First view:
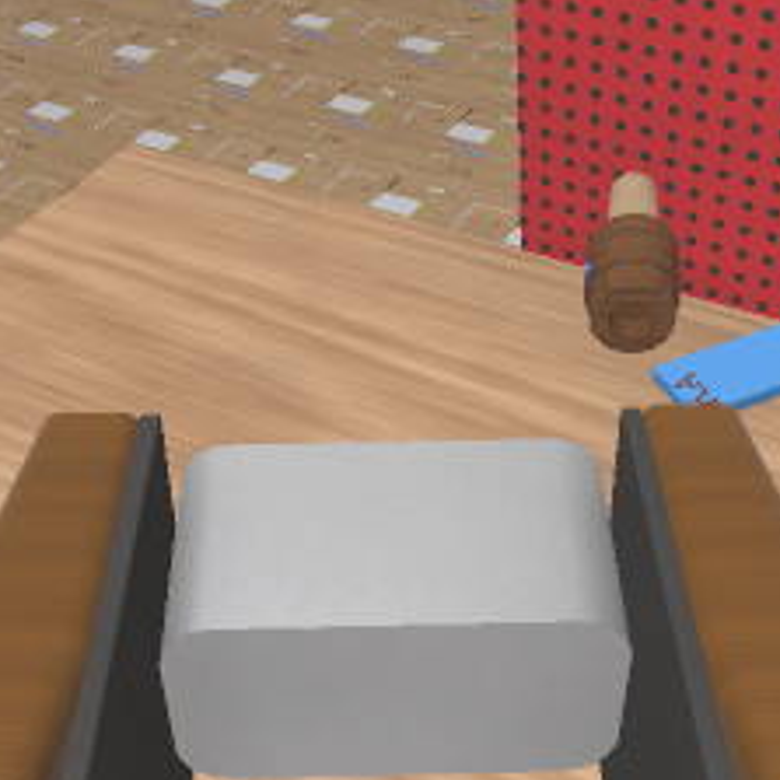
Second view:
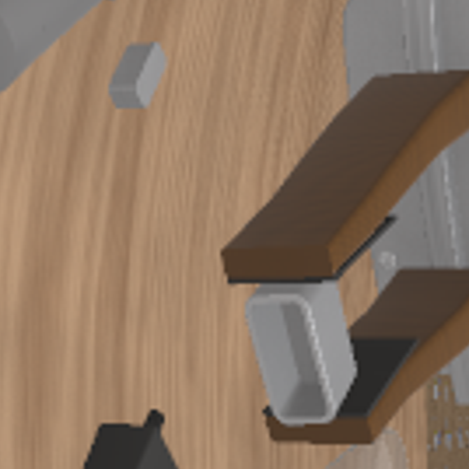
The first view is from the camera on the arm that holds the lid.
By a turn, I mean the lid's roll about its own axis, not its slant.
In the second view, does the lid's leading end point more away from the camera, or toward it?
Toward
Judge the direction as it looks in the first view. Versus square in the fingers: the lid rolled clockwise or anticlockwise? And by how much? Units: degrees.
0 degrees
